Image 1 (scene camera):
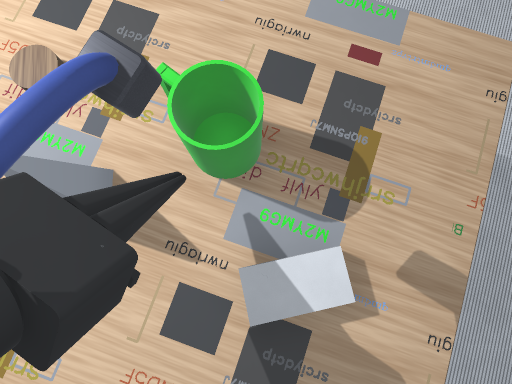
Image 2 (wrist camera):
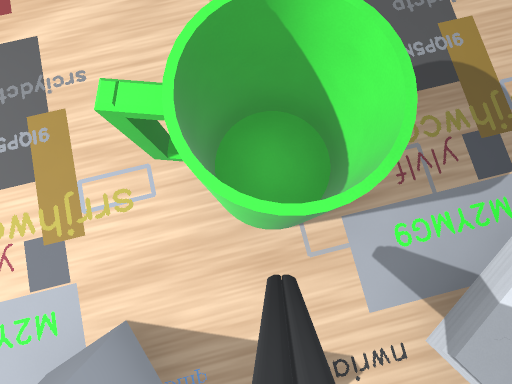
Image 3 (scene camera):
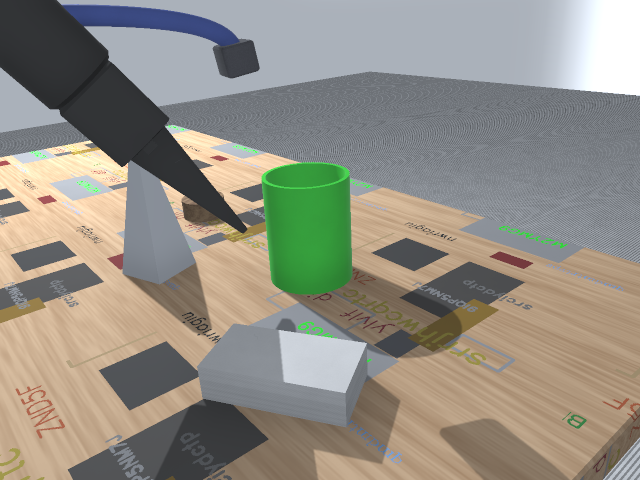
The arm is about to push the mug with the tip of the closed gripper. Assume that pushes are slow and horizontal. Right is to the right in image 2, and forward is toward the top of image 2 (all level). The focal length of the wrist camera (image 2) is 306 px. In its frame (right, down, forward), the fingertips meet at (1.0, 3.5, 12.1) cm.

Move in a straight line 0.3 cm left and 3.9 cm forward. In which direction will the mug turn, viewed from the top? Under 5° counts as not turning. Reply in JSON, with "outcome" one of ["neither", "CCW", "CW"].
{"outcome": "neither"}

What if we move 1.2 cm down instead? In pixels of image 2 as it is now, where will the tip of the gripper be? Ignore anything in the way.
(278, 276)

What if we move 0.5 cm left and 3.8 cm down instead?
(264, 270)

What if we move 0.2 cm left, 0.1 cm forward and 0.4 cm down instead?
(274, 276)

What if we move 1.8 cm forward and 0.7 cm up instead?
(281, 232)

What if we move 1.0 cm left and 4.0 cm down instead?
(255, 270)

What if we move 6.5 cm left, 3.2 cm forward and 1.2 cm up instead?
(107, 194)
